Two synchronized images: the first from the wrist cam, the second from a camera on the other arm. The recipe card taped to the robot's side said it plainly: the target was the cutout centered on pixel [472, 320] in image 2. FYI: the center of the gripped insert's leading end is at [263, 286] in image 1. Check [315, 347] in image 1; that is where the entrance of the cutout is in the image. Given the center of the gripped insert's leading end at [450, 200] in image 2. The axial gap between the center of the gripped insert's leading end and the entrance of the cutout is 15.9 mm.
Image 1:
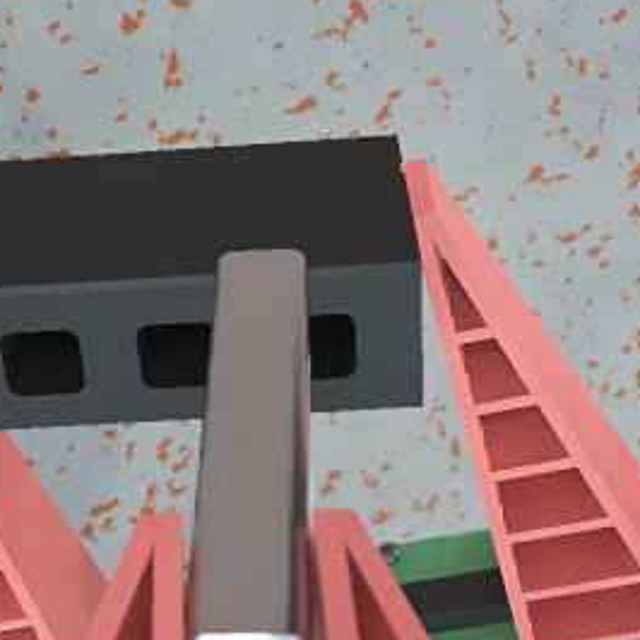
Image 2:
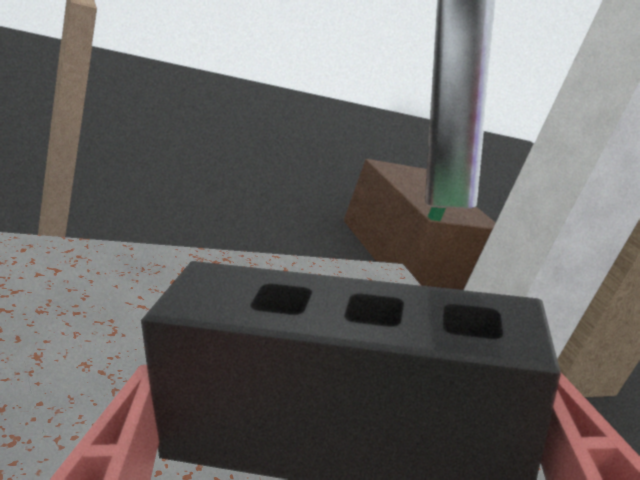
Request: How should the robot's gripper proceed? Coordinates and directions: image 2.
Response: Swing the gripped insert's back end 2 degrees to the right and 3 degrees nearer to the camera, pivoting on its leading end. Shift the gripped insert 7.3 mm to the right and 21.1 mm nearer to the camera. Then slide it straight in.

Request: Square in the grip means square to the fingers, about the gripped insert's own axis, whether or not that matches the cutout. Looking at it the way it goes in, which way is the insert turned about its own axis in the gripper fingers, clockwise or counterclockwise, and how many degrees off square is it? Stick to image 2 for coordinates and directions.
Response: 4° counterclockwise

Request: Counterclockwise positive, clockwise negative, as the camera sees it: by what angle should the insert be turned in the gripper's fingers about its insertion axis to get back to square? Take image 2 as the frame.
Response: -4°

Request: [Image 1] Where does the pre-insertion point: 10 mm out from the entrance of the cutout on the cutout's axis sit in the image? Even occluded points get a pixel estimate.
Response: [319, 393]

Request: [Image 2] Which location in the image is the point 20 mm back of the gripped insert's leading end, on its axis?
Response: [457, 106]

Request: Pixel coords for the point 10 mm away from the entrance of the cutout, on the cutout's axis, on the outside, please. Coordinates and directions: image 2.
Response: [478, 275]

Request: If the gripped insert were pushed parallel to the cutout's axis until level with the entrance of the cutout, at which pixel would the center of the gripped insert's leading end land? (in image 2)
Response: [442, 266]

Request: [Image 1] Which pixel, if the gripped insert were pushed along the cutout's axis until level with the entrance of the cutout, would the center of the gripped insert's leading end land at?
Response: [261, 217]

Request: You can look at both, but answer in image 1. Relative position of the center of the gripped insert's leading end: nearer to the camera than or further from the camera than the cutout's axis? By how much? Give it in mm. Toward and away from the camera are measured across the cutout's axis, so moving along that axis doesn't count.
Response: 21.5 mm nearer
